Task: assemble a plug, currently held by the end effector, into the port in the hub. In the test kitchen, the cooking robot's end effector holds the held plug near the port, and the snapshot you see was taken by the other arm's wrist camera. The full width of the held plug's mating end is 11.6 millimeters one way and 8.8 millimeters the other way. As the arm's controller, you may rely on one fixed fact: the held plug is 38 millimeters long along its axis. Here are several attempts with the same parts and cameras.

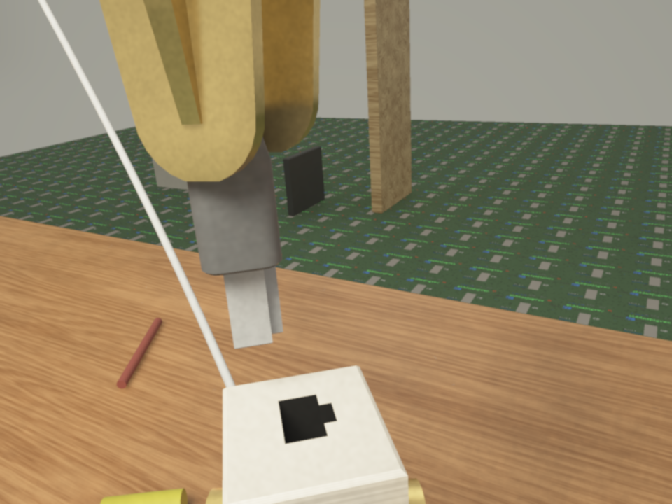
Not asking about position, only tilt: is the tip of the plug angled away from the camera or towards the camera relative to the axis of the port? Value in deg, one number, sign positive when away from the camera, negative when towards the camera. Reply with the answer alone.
0
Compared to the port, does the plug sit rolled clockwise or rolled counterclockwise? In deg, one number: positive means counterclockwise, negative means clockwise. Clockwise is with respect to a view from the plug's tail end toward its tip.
0
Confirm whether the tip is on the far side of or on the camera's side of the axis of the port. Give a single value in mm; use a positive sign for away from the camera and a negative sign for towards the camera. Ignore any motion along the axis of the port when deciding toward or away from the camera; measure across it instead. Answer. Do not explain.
+12.8
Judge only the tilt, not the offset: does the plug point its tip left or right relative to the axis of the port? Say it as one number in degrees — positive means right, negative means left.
0
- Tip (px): (252, 331)
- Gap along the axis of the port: 10.9 mm

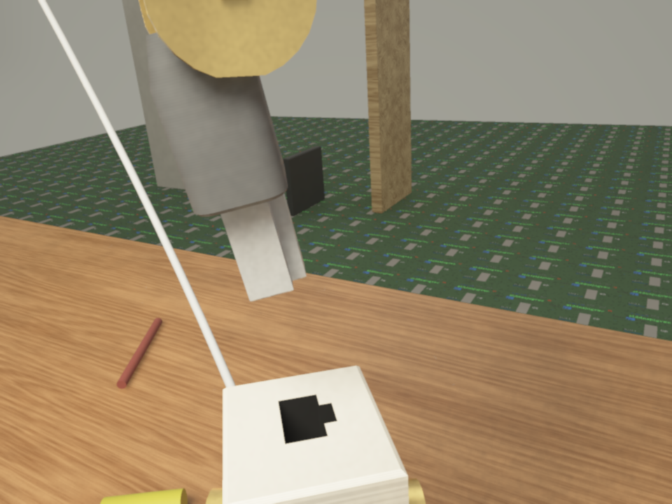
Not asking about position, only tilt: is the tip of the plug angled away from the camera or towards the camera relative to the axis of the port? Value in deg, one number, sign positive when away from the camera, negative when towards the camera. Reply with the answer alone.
+3
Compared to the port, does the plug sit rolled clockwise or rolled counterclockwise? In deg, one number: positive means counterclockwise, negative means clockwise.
-4
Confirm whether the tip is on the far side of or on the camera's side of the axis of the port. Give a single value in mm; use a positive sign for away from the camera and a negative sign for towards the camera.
+1.7
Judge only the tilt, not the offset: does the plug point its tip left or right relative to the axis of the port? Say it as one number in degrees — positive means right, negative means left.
+9
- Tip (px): (271, 280)
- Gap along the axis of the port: 25.0 mm

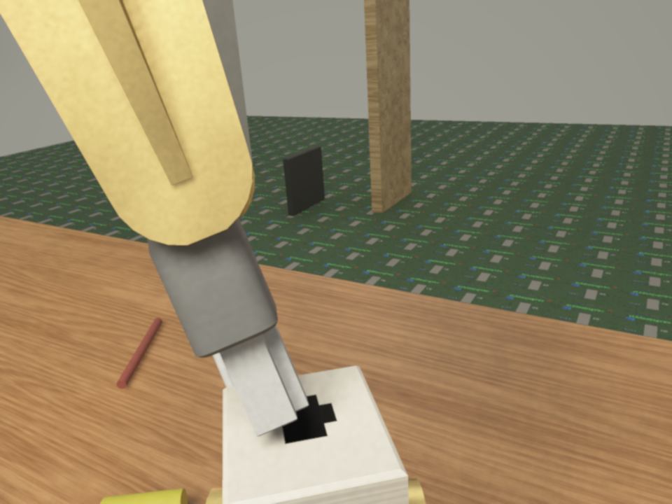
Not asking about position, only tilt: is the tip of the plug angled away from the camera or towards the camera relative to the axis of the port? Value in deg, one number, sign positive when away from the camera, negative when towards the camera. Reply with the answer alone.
-15
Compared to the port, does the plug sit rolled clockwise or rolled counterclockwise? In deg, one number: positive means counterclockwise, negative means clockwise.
0
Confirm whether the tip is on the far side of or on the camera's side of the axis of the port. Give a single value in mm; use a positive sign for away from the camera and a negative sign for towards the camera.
-2.4
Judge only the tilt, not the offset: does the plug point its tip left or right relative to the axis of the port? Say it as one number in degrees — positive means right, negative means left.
+16
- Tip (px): (276, 414)
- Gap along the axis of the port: 3.1 mm

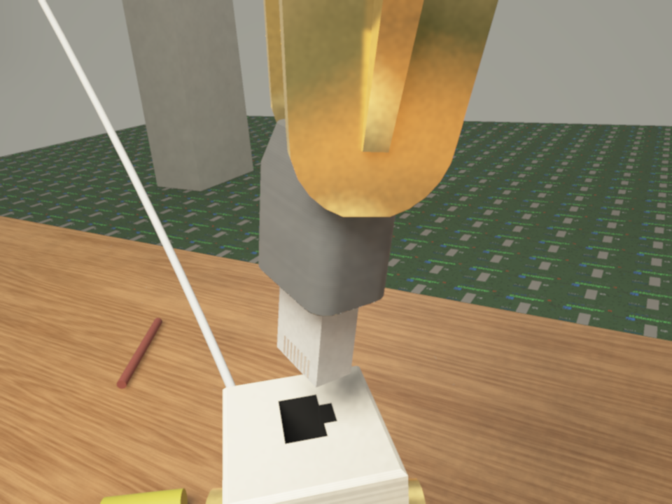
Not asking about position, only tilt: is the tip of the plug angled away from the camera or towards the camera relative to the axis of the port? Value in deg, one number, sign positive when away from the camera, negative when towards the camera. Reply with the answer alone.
+8
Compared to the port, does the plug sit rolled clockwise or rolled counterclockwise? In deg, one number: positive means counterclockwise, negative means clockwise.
+25
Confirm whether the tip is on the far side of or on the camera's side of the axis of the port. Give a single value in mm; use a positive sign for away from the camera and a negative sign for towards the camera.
-0.6
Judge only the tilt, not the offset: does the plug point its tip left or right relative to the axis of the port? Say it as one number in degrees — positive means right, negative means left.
-8
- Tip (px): (312, 361)
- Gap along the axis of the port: 11.0 mm

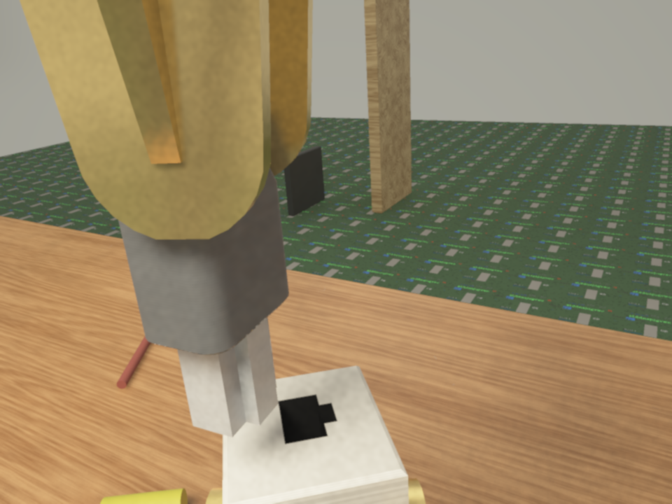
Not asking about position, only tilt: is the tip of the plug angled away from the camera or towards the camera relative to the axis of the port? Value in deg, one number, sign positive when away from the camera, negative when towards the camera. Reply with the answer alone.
+3
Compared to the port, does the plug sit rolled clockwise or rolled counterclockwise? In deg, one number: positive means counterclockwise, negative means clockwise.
-36
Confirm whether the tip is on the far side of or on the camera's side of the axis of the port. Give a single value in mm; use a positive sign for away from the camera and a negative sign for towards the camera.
-9.2
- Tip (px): (236, 407)
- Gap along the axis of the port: 10.5 mm

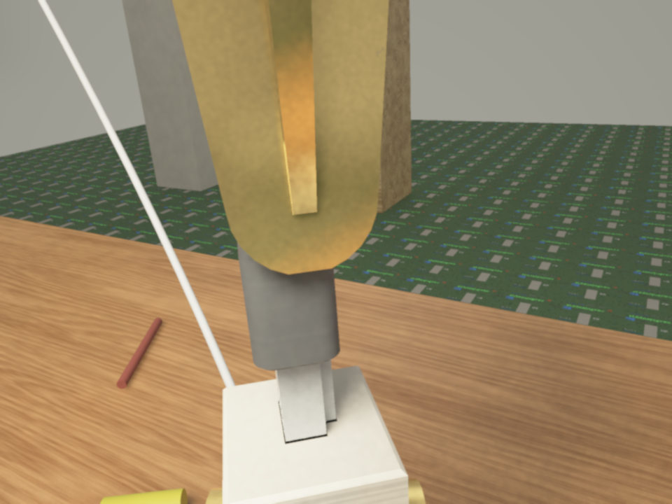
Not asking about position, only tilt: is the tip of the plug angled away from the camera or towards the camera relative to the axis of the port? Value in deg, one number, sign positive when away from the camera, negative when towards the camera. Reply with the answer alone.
0
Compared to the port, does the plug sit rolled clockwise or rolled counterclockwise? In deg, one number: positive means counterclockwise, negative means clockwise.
0
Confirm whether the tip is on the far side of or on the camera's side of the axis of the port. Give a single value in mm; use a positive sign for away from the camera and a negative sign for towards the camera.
0.0
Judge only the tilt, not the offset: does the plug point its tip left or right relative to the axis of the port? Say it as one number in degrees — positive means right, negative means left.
0
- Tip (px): (301, 416)
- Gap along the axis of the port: 0.2 mm
